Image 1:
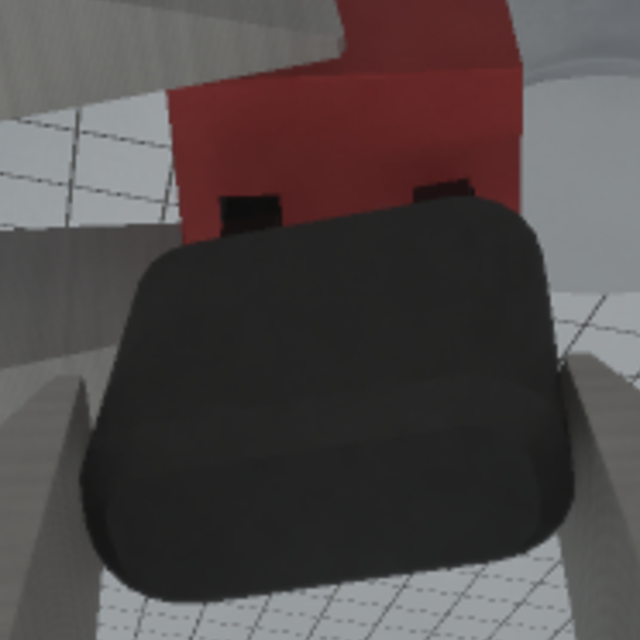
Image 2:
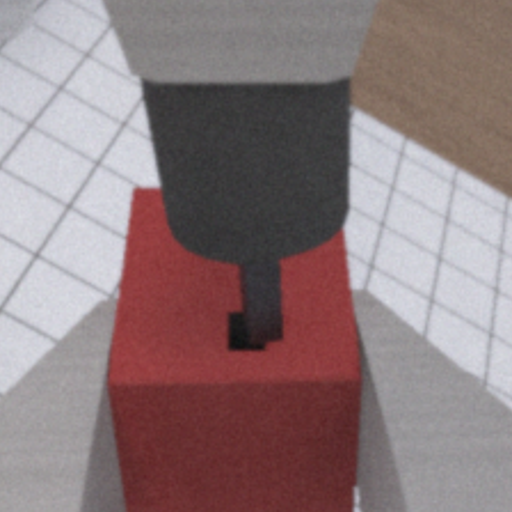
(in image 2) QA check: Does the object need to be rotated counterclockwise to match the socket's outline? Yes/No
No

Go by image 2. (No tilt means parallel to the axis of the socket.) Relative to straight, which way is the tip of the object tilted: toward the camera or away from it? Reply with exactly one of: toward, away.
away

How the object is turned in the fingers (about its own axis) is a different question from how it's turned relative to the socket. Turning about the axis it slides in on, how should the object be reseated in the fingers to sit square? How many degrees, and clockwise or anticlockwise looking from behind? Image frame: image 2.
11 degrees clockwise

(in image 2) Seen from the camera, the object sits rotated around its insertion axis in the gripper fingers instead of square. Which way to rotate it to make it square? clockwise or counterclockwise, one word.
clockwise

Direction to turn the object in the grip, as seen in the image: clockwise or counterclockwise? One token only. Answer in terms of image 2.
clockwise

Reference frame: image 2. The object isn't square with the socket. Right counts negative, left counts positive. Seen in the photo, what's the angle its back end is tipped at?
2°

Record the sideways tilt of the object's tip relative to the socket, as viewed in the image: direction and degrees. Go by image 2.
Right, 2°
